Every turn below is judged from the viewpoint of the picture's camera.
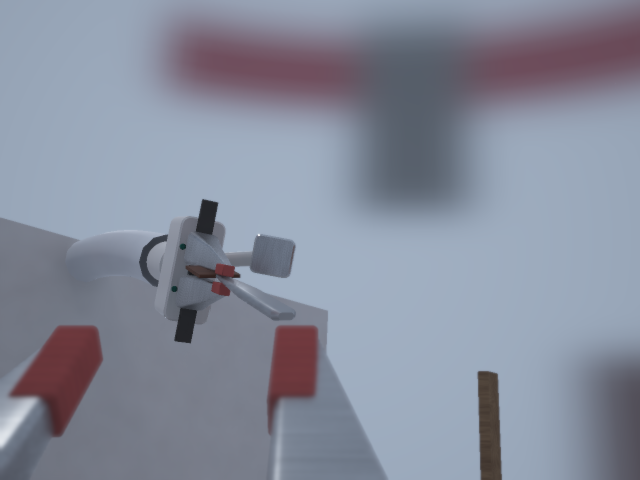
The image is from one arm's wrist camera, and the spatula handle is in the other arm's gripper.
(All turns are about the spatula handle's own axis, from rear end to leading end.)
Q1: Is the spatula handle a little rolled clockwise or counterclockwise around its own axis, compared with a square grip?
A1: Counterclockwise
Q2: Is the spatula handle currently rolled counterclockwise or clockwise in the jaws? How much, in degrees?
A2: Counterclockwise, 10°
